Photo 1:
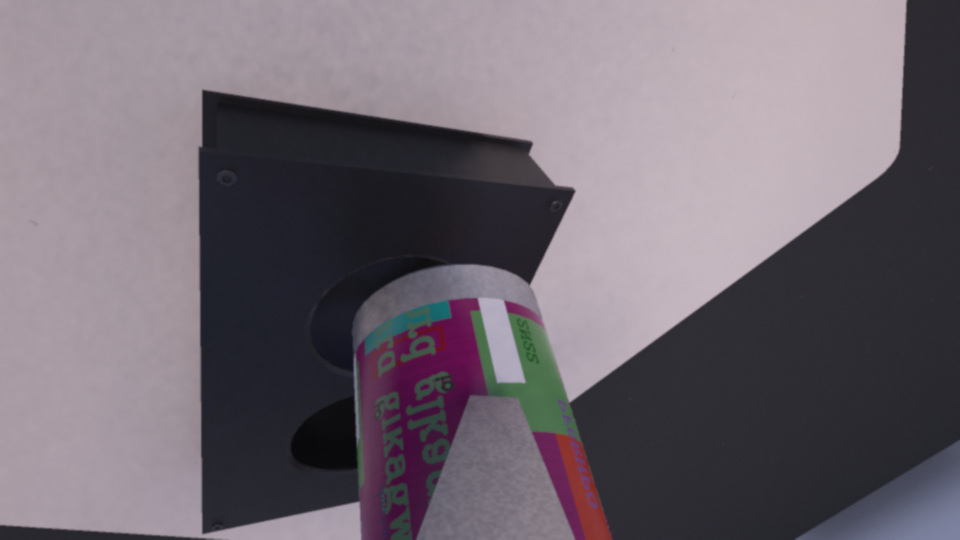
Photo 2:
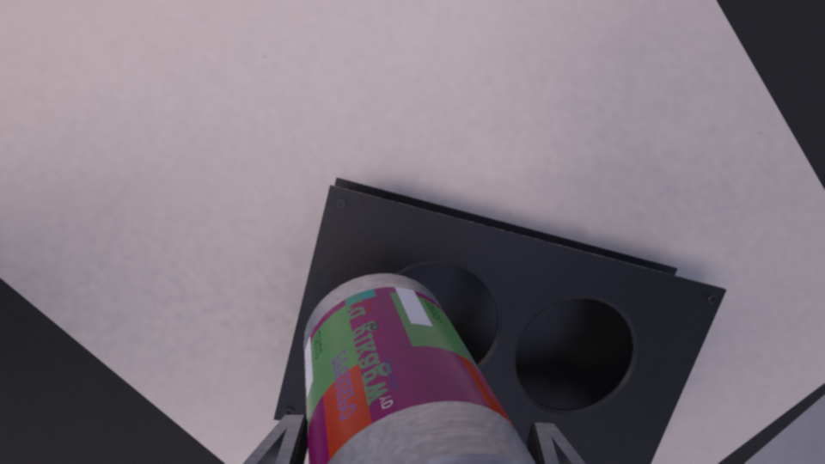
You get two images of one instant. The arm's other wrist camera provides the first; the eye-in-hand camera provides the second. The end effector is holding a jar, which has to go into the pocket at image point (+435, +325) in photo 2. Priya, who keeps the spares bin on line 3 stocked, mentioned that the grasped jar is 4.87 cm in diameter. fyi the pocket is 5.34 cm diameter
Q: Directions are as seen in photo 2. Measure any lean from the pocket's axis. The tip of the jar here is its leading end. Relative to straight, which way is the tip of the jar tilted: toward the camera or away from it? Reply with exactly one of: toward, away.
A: toward

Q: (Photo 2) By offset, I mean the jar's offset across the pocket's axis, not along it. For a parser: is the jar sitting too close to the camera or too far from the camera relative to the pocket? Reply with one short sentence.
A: It is too close to the camera.

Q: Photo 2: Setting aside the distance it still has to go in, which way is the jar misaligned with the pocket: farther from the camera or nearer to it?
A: Nearer

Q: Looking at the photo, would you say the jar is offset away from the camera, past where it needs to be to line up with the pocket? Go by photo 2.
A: No

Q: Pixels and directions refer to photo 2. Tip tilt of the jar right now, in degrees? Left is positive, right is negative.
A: +8°

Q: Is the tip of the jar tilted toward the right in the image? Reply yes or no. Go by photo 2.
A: no

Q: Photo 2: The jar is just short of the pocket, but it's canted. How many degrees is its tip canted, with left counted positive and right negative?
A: +8°

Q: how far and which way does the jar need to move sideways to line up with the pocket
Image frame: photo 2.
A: 23 mm right

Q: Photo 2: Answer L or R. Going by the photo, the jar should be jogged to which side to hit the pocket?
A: R

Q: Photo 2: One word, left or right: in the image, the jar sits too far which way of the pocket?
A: left
